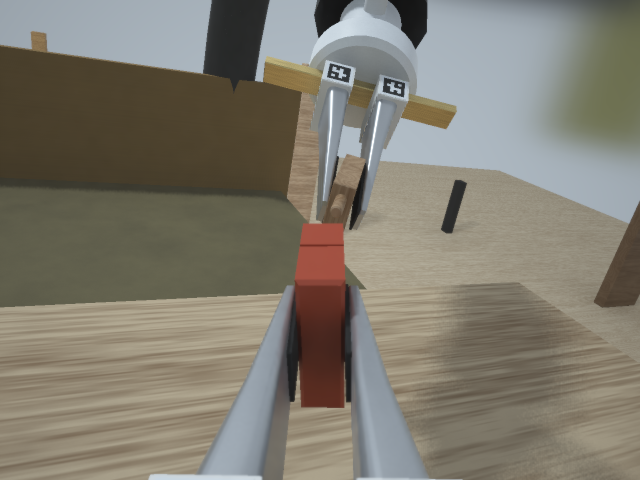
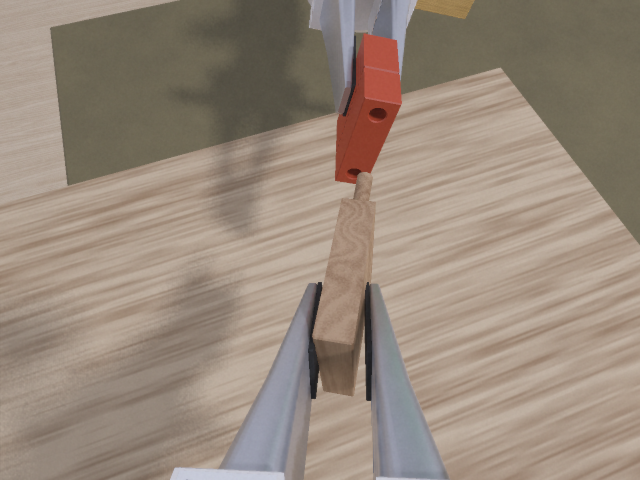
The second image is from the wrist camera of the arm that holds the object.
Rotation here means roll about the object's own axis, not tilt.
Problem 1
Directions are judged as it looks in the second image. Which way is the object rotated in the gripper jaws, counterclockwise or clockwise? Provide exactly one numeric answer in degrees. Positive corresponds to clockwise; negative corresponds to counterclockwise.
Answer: 0
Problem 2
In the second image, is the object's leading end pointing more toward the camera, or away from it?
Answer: away
